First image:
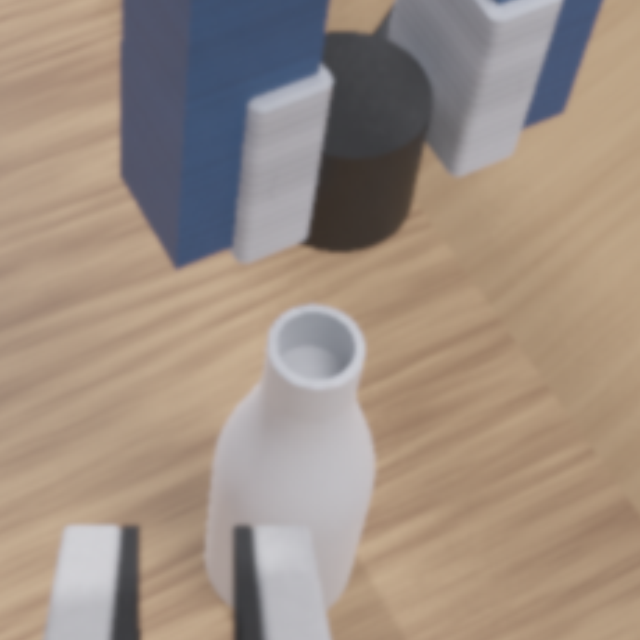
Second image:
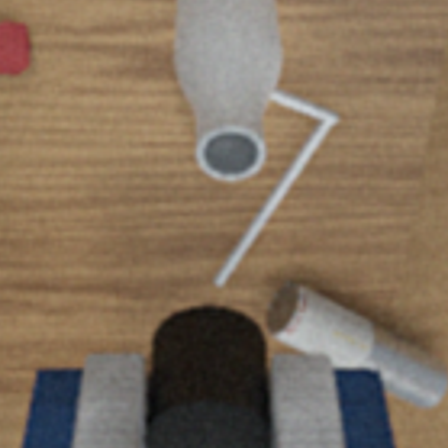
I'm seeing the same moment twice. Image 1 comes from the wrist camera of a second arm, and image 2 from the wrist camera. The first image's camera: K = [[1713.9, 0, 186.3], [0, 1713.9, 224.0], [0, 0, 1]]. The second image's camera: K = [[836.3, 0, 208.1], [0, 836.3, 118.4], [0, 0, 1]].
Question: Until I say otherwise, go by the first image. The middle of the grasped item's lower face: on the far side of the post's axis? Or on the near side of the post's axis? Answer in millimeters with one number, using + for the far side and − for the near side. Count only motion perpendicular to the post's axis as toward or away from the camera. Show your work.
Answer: The first image: leading end at (334, 191), post at (316, 345)
The second image: leading end at (209, 343), post at (231, 154)
Let g be the gap along the axis, d the offset away from the first image's camera, and s the offset to the right in the first image
s ≈ -1.0 mm
In the first image it looks 17.2 mm out along the axis: 0.52 g + 0.85 d = 17.2
In the second image it looks 28.4 mm out along the axis: 0.62 g - 0.6 d + 0.51 s = 28.4
Solving: g = 41.6 mm, d = -5.2 mm
=> -5.2
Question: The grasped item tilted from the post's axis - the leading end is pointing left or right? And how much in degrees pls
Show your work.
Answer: Leading end at (334, 191)
10 mm back along its center line: (343, 134)
If it were straight, that would be at (344, 135)
The difference has a component of 1.6 px left
At about 9.44 px/mm, that's 1.6 / 9.44 = 0.2 mm
Its back end leans asin(0.2 / 10) = 1° that way, so its leading end points right
=> 1° right
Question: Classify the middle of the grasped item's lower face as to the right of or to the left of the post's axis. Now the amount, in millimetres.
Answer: 1.0 mm left
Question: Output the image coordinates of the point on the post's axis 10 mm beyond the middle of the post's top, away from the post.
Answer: (323, 305)
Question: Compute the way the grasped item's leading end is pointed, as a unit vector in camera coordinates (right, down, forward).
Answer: [-0.02, 0.59, 0.81]
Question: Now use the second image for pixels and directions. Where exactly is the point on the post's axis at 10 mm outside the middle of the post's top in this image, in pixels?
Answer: (232, 188)
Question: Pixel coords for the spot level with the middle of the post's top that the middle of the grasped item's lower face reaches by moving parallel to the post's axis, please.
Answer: (209, 169)
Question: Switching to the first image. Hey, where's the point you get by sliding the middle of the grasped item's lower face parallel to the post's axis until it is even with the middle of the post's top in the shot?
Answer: (302, 378)
